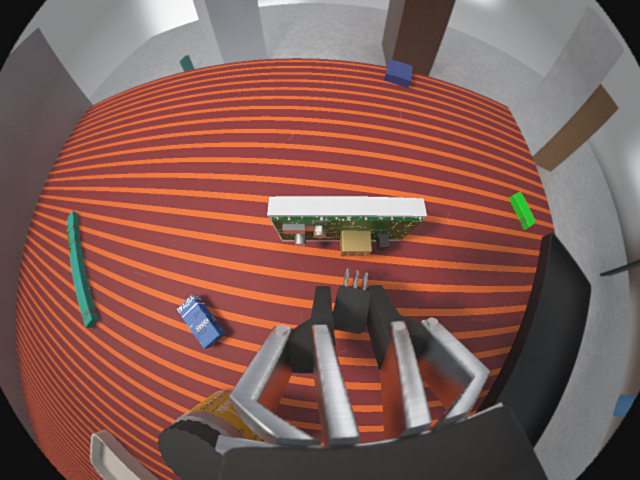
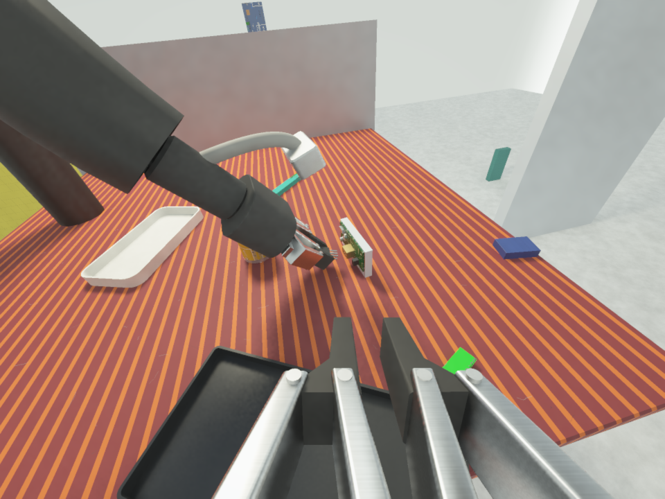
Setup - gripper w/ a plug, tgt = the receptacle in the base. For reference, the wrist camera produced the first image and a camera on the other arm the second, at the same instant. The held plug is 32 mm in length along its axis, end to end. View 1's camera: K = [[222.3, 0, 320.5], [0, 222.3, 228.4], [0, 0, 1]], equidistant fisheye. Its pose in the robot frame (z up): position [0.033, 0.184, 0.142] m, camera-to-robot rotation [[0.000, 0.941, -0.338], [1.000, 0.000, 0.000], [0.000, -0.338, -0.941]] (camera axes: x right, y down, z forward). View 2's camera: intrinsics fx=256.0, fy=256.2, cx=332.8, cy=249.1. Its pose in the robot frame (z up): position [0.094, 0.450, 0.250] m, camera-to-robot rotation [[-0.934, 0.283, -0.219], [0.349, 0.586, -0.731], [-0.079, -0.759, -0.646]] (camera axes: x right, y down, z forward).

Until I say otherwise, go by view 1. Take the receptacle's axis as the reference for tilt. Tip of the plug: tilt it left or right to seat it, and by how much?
Left by 10.1°

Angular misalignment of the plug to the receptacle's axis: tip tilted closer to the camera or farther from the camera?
Farther

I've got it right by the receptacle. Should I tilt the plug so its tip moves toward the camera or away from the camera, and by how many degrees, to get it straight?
Tip toward the camera, 17.8°

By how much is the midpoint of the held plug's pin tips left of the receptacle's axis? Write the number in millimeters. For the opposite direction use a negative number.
0

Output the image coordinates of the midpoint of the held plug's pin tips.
[356, 273]

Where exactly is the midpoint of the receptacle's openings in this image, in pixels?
[355, 254]

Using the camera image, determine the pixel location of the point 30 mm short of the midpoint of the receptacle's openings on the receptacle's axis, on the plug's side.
[357, 308]

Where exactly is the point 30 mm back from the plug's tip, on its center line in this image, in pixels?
[347, 326]

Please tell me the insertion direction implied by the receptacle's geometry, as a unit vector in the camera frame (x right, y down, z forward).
[0.00, -0.94, 0.34]

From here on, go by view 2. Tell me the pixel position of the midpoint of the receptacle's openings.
[344, 252]

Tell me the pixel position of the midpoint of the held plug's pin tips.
[336, 254]

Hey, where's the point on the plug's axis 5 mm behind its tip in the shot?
[333, 254]

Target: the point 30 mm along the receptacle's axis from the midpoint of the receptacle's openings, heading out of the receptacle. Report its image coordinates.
[323, 259]

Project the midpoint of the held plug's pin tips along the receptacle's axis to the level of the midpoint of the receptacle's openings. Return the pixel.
[344, 252]

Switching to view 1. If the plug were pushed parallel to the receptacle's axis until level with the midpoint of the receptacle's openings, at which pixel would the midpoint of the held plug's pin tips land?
[355, 254]

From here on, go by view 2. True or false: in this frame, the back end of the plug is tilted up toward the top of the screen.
True

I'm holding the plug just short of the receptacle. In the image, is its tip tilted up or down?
Down
